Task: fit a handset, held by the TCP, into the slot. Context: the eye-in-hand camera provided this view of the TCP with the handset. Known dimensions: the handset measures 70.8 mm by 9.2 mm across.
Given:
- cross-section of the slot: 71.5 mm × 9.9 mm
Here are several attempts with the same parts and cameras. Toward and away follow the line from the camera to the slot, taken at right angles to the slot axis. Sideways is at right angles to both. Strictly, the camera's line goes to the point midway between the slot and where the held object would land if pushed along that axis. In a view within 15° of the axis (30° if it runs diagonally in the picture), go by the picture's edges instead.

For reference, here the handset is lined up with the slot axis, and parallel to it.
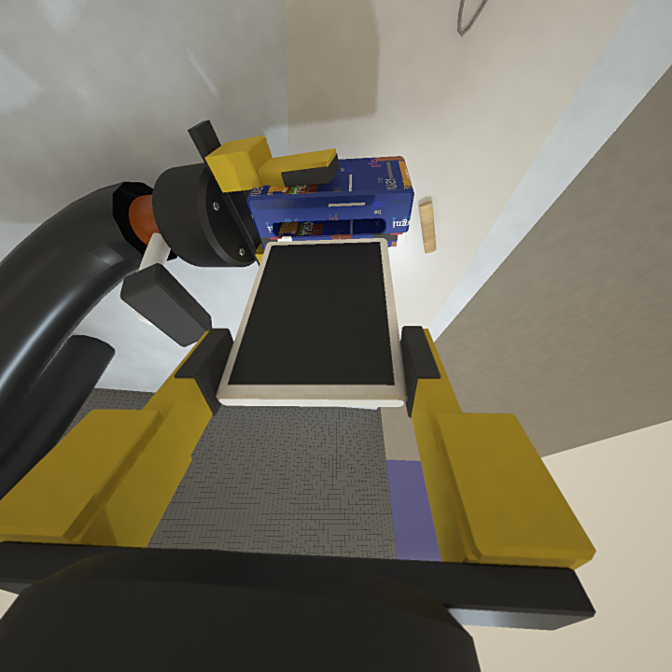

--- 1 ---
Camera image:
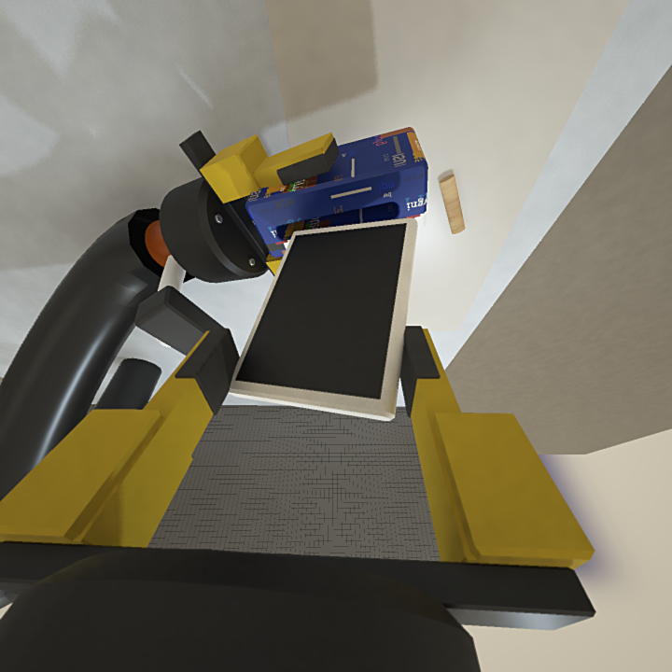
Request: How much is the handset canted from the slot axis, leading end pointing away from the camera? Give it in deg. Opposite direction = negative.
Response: -9

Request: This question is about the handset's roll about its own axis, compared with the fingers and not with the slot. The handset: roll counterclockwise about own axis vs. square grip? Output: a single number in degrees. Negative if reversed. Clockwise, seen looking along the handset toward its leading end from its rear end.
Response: 14

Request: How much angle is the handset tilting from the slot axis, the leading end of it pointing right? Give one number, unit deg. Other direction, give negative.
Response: 11

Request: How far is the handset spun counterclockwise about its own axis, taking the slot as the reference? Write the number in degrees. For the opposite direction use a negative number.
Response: 3
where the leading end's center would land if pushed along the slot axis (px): (351, 222)

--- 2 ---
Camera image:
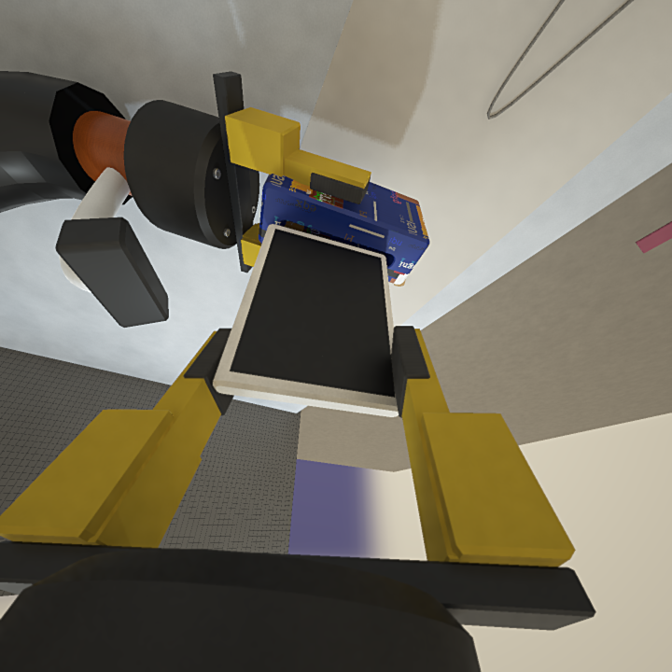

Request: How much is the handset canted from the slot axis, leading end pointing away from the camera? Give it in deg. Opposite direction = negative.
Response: 0

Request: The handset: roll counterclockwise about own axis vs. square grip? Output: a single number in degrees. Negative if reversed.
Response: -20

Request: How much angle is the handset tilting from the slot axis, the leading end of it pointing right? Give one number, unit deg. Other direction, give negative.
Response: -1

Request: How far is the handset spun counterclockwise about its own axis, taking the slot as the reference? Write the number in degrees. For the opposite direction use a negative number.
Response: 2
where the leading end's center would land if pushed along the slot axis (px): (329, 243)

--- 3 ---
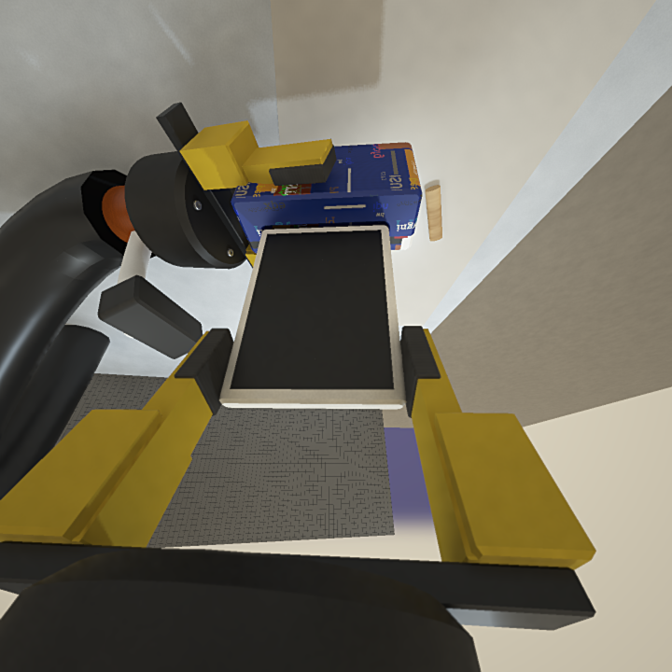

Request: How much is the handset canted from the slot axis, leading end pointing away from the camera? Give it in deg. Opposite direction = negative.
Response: 0

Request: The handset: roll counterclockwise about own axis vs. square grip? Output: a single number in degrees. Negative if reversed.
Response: 0

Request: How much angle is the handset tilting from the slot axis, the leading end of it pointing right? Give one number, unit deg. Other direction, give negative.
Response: 0

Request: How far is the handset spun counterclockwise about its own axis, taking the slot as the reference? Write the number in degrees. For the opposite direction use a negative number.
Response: 0
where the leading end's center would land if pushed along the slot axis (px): (324, 231)

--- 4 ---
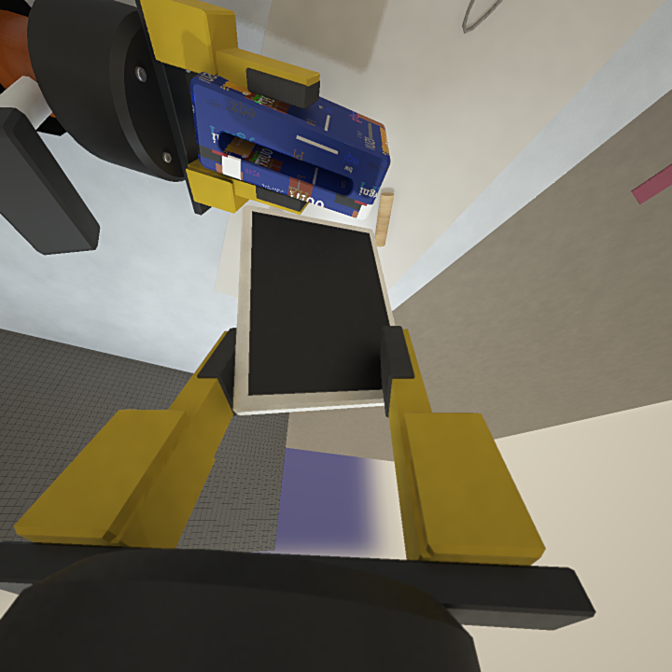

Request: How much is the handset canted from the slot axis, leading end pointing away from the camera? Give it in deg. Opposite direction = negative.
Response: -7

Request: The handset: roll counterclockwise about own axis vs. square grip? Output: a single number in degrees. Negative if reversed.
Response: -23

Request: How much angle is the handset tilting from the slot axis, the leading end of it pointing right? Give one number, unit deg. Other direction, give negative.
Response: -12

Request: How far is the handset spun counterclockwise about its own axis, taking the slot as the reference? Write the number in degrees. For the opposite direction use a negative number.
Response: -1
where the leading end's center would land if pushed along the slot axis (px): (316, 200)

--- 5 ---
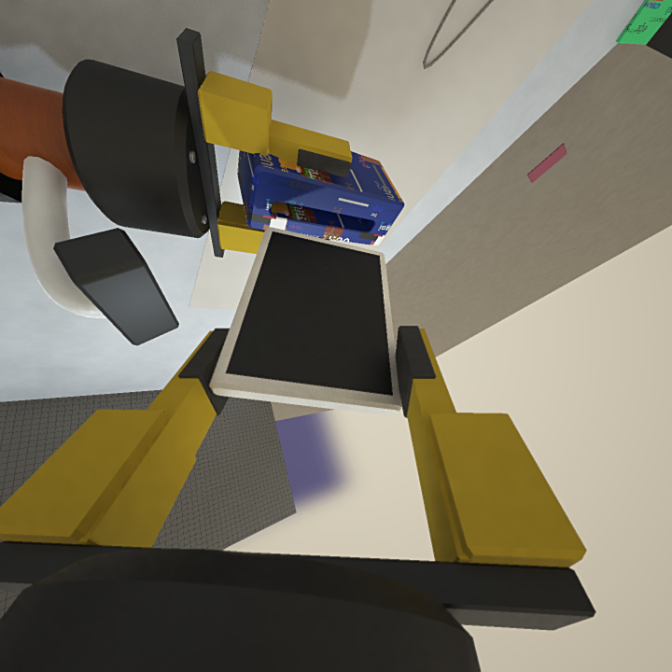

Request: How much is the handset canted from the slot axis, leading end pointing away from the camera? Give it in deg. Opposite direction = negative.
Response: 16

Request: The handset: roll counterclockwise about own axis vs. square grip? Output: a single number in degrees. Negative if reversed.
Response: -17

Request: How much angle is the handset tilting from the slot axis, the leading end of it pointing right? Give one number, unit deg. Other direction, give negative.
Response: 15

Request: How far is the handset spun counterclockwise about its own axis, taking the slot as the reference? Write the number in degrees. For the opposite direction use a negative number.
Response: 10
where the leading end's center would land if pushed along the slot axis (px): (317, 220)

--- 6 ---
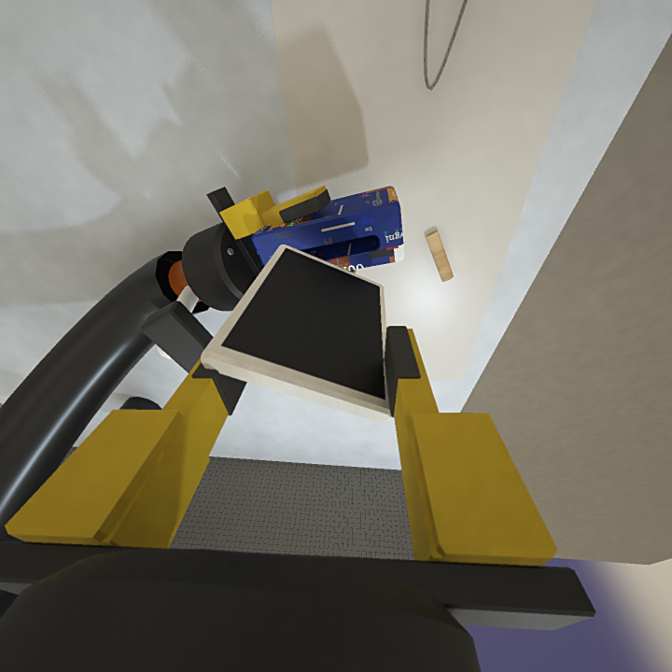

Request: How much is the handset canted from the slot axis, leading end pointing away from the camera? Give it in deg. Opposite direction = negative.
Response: 0

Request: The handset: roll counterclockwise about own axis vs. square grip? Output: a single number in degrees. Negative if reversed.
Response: -24

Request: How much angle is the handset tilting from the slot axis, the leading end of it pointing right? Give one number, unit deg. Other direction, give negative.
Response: 0

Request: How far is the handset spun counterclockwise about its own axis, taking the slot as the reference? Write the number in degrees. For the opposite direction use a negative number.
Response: -35
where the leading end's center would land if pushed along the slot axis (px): (334, 261)

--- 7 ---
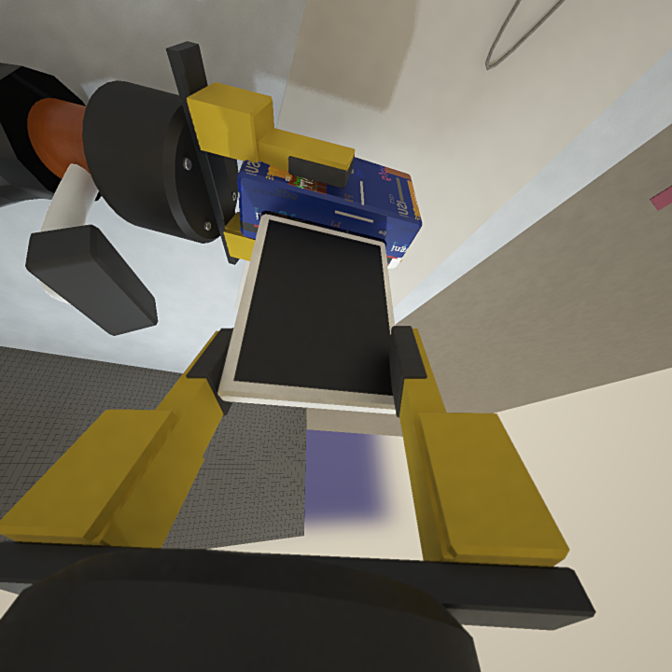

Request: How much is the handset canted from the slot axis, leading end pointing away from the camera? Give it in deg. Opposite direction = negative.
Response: 0

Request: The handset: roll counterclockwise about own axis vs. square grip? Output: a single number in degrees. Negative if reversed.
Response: -19

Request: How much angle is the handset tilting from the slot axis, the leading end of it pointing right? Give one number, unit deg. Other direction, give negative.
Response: 0

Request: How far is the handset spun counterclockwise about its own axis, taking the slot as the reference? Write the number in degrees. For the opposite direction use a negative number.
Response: 0
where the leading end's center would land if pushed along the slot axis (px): (325, 233)
